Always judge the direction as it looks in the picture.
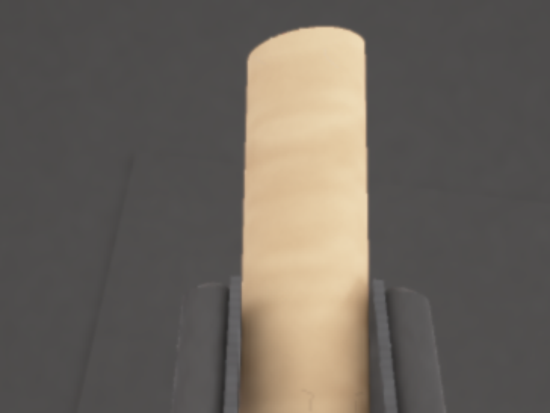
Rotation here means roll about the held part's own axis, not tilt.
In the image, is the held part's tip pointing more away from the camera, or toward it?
Away
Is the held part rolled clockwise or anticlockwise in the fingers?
Anticlockwise
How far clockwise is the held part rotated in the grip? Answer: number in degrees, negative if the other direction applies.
-22
